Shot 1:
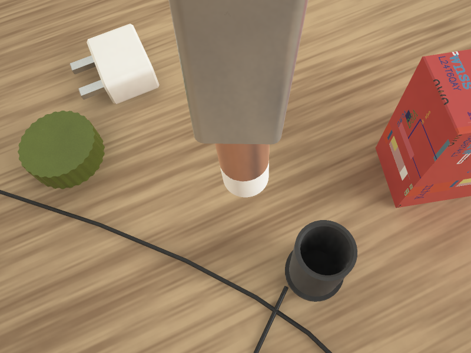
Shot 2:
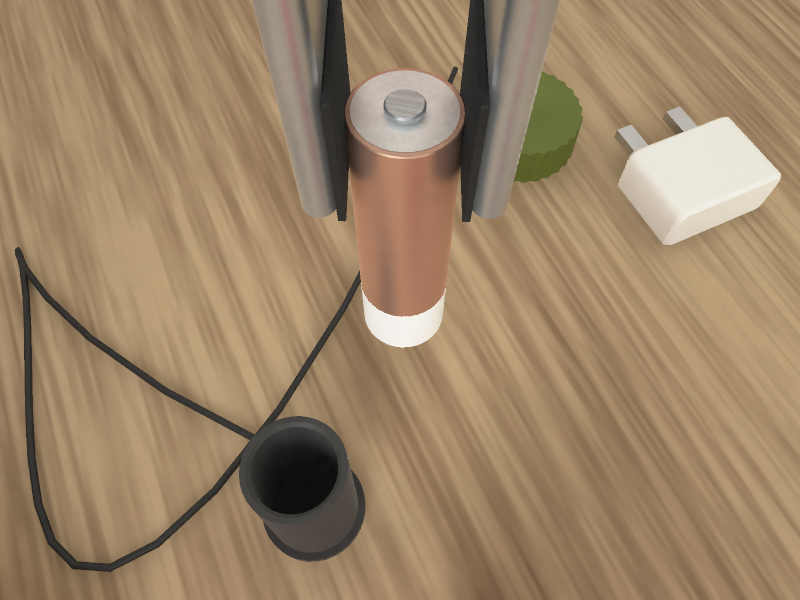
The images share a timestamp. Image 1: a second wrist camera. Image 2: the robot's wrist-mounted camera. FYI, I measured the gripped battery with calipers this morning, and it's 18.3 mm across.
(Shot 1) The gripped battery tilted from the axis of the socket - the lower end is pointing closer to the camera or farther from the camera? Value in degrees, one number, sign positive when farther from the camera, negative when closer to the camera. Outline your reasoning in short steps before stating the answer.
If it were straight, the gripped battery would be seen about 25° from end-on
It's seen about 25° from end-on
Its tail end leans 25 - 25 = 0°
Answer: 0

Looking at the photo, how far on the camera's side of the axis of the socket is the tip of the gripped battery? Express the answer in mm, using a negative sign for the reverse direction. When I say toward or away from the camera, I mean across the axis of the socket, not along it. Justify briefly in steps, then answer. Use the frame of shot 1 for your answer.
Shot 1: lower end at (245, 176), socket at (325, 249)
Shot 2: lower end at (403, 312), socket at (293, 468)
Let g be the gap along the axis, d the offset away from shot 1's camera, and s the offset to the right in shot 1
s ≈ -36.0 mm
In shot 1 it looks 9.8 mm out along the axis: 0.29 g + 0.89 d + 0.35 s = 9.8
In shot 2 it looks 18.7 mm out along the axis: 0.3 g - 0.63 d - 0.72 s = 18.7
Solving: g = 17.1 mm, d = 19.6 mm
Answer: -19.6

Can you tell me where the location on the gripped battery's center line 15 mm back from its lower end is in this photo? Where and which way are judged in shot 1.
(244, 159)

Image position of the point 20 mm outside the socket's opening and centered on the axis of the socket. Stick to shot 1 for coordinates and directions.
(333, 235)

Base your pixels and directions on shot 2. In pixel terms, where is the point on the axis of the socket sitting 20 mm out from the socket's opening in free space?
(280, 442)

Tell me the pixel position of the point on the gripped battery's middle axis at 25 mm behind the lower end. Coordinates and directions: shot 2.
(404, 254)

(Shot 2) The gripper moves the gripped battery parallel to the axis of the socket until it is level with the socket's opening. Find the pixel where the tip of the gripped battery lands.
(403, 343)

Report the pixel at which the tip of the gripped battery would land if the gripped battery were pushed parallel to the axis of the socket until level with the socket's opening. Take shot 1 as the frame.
(247, 193)

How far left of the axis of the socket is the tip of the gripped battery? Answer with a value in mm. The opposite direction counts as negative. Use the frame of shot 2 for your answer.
-31.6

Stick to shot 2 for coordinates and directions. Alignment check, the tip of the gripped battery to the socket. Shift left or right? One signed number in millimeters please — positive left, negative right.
31.6
